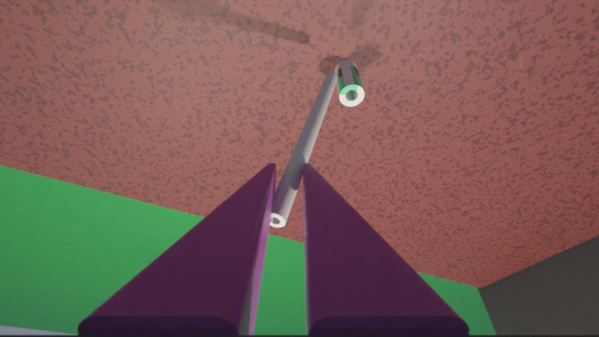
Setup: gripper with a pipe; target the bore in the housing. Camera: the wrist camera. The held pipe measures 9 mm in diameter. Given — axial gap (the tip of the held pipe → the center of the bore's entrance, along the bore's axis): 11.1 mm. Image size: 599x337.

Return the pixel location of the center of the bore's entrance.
(351, 95)
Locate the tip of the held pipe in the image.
(331, 78)
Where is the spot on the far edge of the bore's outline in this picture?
(352, 101)
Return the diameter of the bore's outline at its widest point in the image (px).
13 px
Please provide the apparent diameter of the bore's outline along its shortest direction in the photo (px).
10 px
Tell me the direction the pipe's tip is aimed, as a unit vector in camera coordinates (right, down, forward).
[0.25, -0.65, 0.71]
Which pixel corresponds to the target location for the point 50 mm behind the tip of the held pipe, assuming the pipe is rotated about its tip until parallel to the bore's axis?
(337, 119)
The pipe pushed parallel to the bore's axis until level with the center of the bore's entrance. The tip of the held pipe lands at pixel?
(330, 70)
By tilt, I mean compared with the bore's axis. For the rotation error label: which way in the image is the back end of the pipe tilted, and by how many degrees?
Left, 13°
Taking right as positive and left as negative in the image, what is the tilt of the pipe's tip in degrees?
13°
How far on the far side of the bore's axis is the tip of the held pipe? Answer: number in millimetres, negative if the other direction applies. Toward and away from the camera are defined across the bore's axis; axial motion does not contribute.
-25.9
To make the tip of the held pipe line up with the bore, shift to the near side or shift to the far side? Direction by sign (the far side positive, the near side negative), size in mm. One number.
25.9
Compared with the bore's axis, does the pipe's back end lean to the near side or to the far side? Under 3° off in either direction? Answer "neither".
near side
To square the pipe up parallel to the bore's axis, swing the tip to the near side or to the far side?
near side
